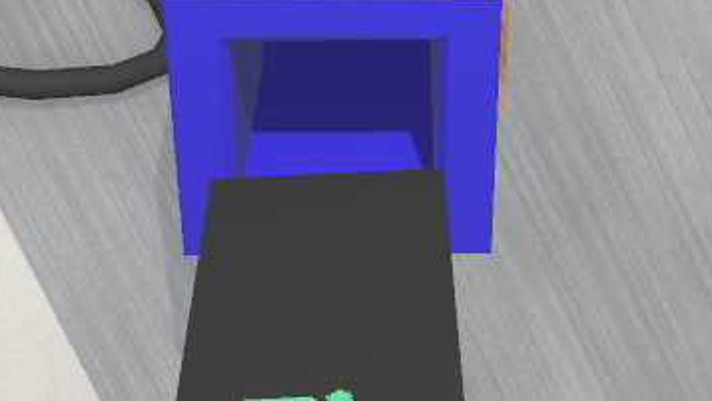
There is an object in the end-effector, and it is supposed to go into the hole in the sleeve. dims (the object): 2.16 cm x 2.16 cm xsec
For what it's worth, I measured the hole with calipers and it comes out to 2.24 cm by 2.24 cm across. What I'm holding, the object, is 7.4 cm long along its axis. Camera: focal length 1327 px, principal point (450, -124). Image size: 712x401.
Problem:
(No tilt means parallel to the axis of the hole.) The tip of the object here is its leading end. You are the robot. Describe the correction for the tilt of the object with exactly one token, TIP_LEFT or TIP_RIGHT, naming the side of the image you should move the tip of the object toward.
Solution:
TIP_RIGHT
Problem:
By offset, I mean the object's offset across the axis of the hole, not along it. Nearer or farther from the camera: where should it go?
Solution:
nearer
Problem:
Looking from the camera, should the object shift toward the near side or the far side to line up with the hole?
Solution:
Near side
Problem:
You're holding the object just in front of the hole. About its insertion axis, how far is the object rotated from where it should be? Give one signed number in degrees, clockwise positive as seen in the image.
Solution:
-2°
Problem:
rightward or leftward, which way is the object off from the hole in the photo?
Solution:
rightward
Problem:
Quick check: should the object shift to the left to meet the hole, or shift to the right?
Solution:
It should shift to the left.
